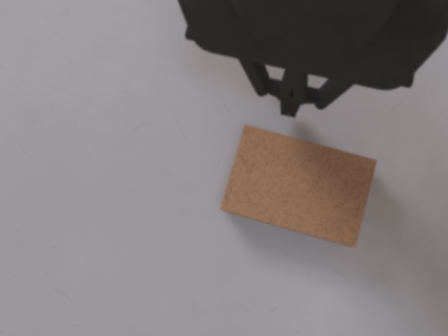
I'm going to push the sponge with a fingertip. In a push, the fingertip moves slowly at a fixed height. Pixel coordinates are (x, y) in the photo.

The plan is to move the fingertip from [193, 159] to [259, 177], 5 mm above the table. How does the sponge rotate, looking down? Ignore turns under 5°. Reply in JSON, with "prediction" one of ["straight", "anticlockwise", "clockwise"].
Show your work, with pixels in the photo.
In the photo, it goes mostly right.
The center of mass is at [297, 186].
The push's line passes through the center of mass.
Pushing right, through the center of mass, slides it with almost no turn.
Answer: {"prediction": "straight"}
